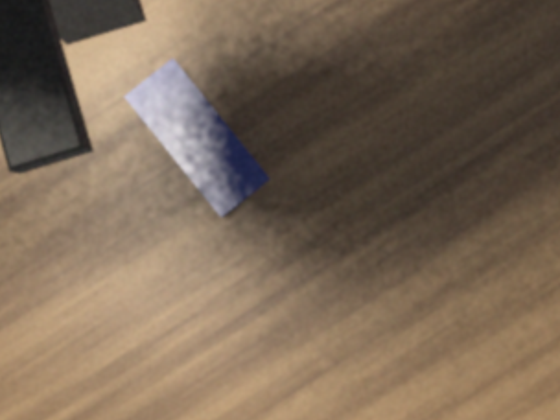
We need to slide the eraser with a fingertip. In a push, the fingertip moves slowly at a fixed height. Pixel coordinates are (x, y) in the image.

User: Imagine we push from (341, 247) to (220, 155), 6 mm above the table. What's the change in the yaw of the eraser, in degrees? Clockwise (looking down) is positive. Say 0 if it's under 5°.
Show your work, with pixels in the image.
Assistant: In the image, it goes mostly left.
The center of mass is at (198, 138).
The push's line passes through the center of mass.
Pushing left, through the center of mass, slides it with almost no turn.
Answer: 0
